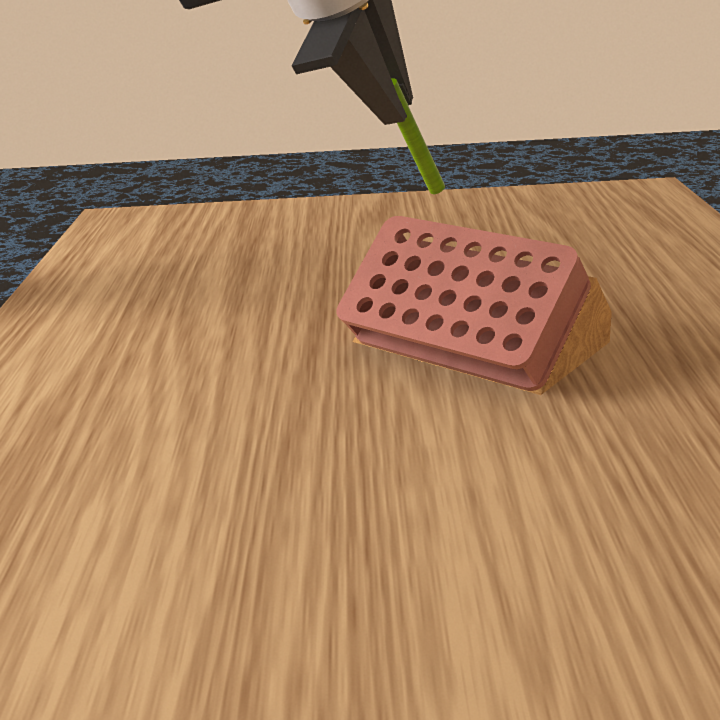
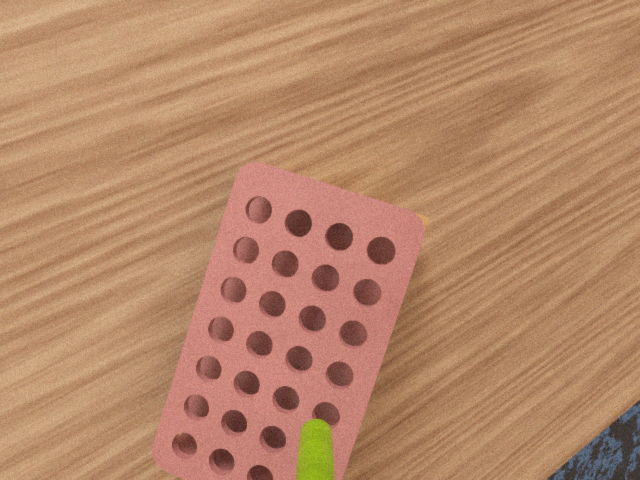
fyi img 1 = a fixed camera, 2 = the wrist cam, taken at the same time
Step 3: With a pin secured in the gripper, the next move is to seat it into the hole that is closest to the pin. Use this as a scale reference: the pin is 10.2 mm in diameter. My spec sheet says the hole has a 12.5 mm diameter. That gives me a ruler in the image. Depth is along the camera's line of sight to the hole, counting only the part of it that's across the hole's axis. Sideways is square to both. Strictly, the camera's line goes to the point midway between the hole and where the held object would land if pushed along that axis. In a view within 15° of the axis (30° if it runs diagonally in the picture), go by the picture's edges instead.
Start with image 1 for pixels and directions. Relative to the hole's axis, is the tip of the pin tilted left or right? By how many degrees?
5° left
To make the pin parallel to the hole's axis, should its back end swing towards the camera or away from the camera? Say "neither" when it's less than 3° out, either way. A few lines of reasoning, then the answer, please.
If it were straight, the pin would be seen about 46° from end-on
It's seen about 55° from end-on
Its back end leans 55 - 46 = 9° away from the camera, so its tip points towards the camera
=> towards
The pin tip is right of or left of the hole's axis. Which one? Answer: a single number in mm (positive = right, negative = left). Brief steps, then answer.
Tip at (437, 188), hole at (472, 249)
Gap along the axis ≈ 63.7 mm
Pushed straight in, it lands at (472, 247)
Its miss has a component of 1.3 px right
Scale that way ≈ 1.53 px/mm
Offset = 1.3 / 1.53 = 0.8 mm
=> +0.8
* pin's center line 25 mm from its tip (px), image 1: (422, 157)
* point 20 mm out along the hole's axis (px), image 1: (461, 232)
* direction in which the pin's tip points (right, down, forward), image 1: [0.40, 0.63, 0.67]
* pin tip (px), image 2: (316, 435)
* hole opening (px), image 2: (339, 375)
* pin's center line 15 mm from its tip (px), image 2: (315, 456)
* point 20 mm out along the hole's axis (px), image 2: (332, 390)
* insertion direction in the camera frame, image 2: [0.18, -0.01, 0.98]
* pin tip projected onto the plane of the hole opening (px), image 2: (343, 375)
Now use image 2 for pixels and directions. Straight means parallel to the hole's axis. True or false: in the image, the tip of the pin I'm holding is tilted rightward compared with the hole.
False
